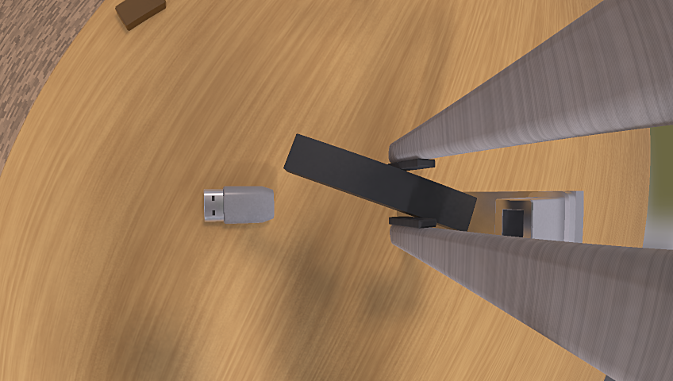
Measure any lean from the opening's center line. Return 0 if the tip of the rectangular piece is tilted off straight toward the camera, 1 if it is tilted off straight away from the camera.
0

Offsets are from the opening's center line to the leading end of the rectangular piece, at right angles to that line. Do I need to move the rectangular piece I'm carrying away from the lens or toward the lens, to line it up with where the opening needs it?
I need to move it toward the lens.

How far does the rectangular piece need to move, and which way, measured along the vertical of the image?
6 mm toward the bottom

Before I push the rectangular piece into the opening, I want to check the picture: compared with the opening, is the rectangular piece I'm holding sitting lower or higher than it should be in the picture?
higher

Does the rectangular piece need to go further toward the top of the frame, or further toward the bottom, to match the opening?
Further toward the bottom

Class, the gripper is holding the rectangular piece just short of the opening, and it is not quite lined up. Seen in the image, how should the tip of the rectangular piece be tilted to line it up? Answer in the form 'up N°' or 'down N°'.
up 24°

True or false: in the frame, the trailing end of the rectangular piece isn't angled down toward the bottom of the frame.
True
